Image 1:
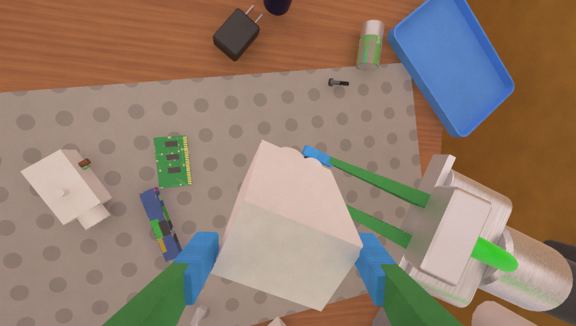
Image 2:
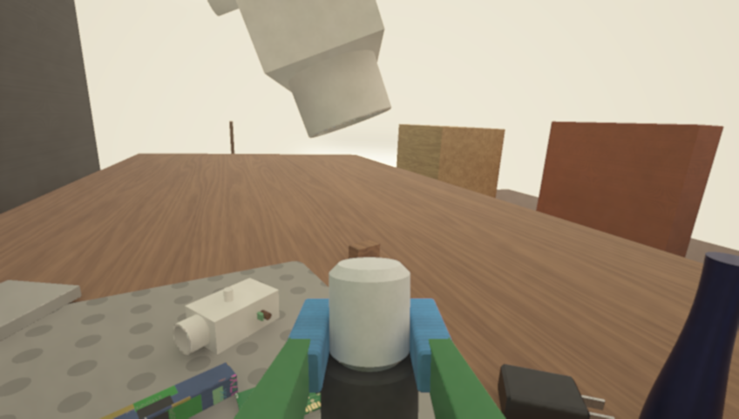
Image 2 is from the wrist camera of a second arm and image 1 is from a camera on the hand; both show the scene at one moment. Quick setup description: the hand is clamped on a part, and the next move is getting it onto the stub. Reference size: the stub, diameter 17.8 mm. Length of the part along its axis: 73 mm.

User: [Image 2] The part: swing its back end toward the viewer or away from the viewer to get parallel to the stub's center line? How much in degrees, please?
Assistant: away, 9°
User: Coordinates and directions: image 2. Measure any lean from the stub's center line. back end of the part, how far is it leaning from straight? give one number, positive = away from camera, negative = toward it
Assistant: -9°
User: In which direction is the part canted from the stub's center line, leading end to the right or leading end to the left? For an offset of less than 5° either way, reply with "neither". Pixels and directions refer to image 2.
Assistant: right
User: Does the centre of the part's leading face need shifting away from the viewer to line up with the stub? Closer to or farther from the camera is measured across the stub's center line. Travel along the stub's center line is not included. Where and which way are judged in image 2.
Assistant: no
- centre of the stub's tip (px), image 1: (310, 170)
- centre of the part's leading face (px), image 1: (285, 167)
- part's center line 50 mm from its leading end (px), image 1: (285, 217)
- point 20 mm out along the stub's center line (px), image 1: (313, 171)
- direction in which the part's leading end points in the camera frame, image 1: [-0.01, -0.35, 0.94]
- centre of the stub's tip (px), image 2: (369, 263)
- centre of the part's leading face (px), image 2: (350, 123)
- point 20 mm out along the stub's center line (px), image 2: (369, 172)
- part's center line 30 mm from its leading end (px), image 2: (308, 5)
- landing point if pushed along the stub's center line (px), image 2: (350, 251)
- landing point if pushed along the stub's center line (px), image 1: (285, 167)
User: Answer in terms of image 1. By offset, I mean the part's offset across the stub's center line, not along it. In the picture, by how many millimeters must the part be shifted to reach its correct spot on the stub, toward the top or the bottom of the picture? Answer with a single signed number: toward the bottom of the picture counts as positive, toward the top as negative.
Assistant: +2.2 mm
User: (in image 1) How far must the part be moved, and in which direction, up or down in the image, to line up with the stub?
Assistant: 2.2 mm down
